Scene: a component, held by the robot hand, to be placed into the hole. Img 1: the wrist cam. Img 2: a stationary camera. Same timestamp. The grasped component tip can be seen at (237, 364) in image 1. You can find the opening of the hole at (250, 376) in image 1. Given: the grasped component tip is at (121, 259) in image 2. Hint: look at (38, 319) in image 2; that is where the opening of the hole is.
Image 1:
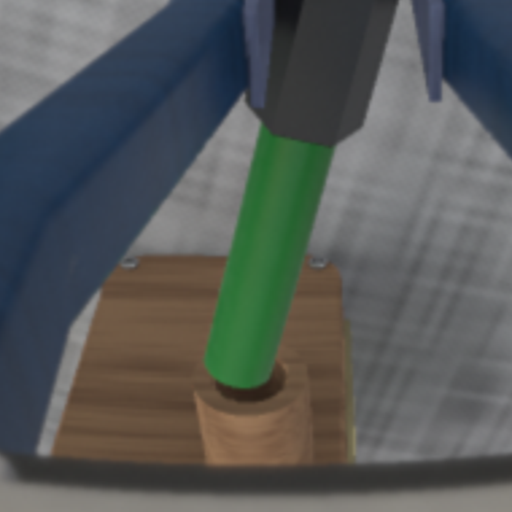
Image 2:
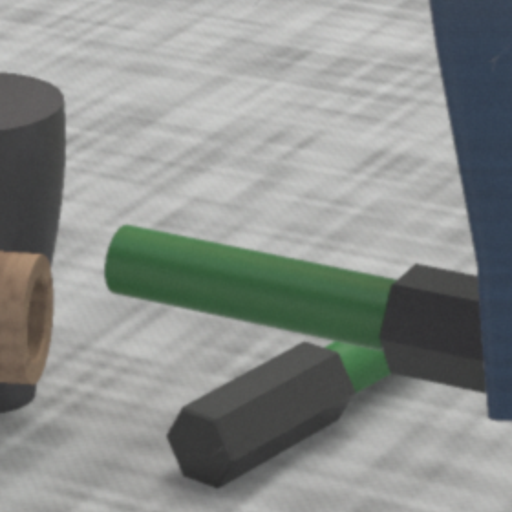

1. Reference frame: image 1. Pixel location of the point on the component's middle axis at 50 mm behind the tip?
(308, 94)
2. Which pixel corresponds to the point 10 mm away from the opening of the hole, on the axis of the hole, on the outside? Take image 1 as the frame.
(244, 334)
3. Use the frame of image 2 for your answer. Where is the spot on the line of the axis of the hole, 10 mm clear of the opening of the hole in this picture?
(101, 324)
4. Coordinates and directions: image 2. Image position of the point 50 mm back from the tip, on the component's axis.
(423, 322)
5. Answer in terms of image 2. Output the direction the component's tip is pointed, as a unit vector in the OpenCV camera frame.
[-0.88, -0.16, 0.44]
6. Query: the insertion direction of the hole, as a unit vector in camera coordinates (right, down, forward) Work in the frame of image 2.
[-0.98, -0.06, 0.21]
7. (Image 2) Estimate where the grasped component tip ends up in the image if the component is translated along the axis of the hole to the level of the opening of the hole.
(35, 253)
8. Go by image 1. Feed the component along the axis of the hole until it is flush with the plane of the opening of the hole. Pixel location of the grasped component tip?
(245, 420)
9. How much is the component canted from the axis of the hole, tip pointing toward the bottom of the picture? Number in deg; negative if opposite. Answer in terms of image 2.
-7.2
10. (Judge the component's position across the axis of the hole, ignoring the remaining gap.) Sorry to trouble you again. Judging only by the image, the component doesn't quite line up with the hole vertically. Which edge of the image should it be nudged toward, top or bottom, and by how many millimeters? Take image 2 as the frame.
Bottom, 10.1 mm
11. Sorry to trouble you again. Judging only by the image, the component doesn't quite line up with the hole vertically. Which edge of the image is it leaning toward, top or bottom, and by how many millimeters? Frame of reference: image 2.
Top, 10.1 mm
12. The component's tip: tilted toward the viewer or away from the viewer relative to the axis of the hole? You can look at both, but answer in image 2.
away
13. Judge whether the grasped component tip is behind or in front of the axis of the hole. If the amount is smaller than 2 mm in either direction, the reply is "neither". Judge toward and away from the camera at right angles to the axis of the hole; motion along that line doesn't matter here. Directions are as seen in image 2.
in front
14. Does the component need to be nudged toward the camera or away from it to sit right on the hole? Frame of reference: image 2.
Away from it
